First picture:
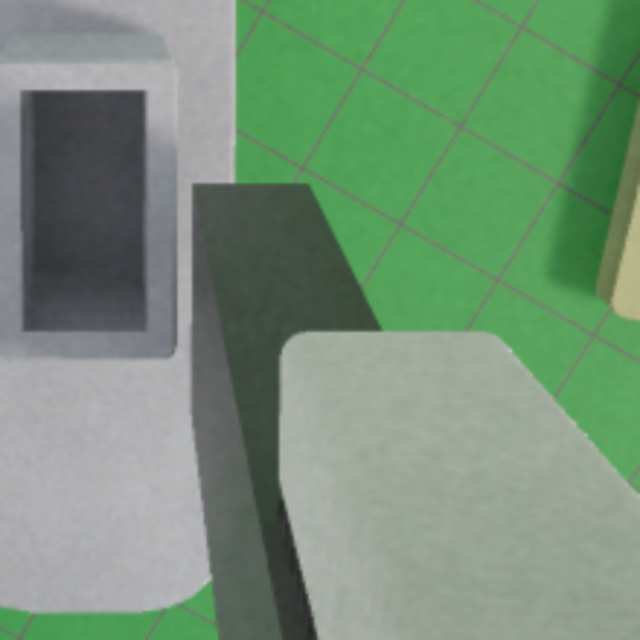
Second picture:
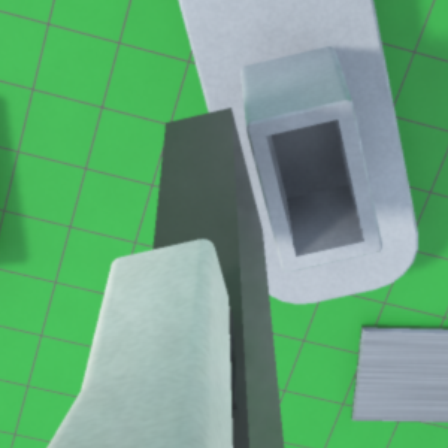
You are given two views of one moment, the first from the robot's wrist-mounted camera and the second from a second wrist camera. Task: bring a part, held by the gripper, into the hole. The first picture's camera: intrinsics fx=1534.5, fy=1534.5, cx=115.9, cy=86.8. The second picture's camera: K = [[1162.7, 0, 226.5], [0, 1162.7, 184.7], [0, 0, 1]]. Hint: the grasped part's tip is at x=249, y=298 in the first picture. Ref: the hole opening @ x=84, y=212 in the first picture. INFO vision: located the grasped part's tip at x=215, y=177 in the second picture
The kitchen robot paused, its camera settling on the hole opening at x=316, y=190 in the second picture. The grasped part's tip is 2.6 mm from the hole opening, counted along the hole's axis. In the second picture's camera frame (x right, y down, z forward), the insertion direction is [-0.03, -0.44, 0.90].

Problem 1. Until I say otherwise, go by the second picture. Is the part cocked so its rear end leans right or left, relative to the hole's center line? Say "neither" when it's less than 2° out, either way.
neither
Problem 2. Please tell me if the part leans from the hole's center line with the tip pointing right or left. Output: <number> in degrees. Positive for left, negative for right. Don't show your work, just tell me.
-0.3
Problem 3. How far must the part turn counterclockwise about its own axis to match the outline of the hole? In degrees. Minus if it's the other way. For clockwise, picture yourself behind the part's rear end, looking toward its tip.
0.0
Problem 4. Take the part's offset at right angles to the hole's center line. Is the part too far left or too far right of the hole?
left
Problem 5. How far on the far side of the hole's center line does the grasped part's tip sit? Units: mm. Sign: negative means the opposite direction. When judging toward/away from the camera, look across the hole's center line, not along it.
-6.0
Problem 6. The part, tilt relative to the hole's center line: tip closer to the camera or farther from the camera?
farther
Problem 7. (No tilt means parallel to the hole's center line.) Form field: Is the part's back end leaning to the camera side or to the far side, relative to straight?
The back end leans 3.3° to the camera side.
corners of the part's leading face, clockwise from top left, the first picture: x=192, y=183, x=309, y=183, x=304, y=409, x=190, y=409
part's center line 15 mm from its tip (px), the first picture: x=264, y=355
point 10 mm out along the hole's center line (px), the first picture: x=81, y=235
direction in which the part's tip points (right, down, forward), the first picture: [0.00, -0.19, 0.98]
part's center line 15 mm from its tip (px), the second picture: x=215, y=215
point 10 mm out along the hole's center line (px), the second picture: x=322, y=218
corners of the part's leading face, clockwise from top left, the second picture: x=165, y=122, x=231, y=107, x=262, y=229, x=199, y=244
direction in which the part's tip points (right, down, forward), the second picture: [-0.01, -0.39, 0.92]
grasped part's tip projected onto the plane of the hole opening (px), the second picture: x=214, y=170
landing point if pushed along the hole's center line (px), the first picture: x=246, y=291
